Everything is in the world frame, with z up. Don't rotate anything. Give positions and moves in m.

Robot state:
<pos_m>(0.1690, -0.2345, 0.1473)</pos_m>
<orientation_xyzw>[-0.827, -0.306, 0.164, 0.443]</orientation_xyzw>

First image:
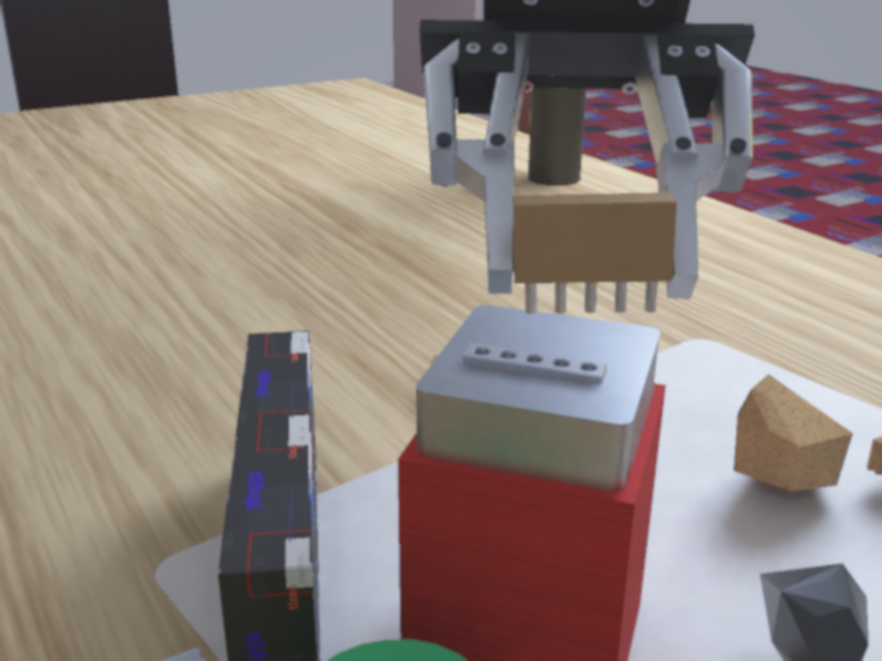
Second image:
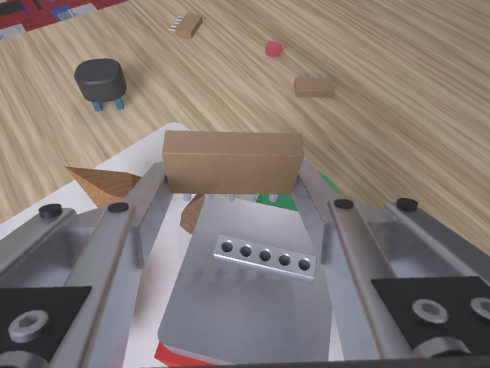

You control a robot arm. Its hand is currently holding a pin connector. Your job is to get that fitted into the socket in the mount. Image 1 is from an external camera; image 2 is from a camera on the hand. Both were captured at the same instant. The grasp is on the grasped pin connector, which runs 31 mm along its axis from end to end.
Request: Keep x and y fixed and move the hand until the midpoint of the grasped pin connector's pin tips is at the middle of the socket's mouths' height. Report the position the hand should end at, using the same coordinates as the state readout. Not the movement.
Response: (0.1690, -0.2345, 0.1256)
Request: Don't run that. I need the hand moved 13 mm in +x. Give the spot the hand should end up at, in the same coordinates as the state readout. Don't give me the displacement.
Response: (0.1820, -0.2345, 0.1473)
